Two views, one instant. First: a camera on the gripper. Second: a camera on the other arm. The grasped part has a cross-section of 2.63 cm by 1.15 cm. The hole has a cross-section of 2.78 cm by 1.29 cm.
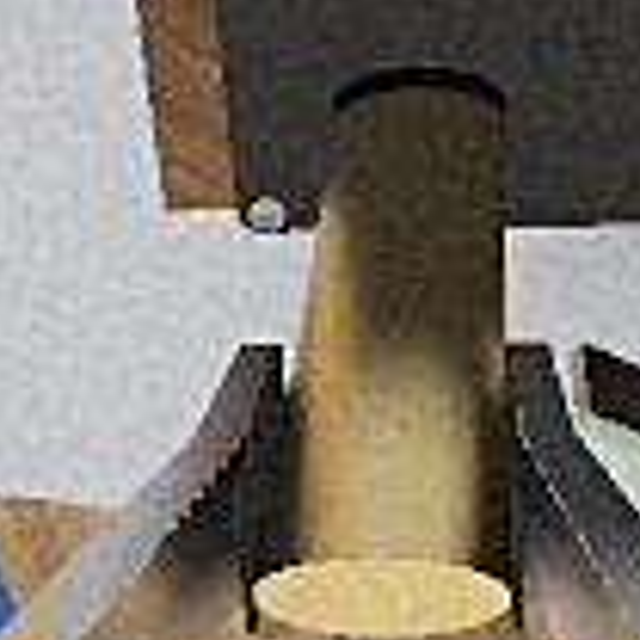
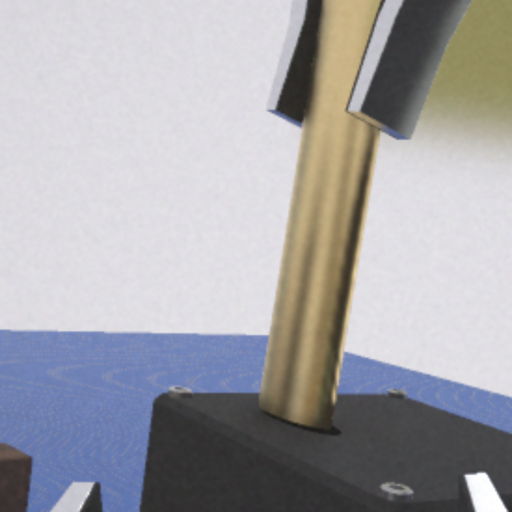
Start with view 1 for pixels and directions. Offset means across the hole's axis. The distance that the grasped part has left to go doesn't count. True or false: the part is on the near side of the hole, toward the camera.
False

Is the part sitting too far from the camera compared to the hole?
Yes

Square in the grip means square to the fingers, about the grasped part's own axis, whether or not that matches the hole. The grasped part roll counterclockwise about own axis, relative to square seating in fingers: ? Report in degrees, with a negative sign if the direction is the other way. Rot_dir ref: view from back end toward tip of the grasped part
0.0

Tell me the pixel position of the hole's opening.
(420, 103)

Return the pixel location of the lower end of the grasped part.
(420, 121)

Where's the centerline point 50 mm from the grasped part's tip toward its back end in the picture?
(405, 300)

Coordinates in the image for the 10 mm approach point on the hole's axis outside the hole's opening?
(418, 135)

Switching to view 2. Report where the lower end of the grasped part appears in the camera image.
(293, 415)

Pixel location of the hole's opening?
(300, 420)

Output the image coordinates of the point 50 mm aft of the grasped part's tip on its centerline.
(326, 211)

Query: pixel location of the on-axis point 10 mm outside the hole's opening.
(306, 380)

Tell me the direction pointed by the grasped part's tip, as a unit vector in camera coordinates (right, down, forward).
[-0.16, 0.98, 0.10]

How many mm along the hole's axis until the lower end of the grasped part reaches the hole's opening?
1 mm

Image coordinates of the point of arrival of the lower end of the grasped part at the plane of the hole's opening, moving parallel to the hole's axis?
(292, 420)

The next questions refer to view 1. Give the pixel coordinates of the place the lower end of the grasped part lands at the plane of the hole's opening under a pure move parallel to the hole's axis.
(420, 117)

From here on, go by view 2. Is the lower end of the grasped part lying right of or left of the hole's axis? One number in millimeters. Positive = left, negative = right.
2

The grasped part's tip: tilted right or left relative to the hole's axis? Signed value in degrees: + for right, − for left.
-0.9
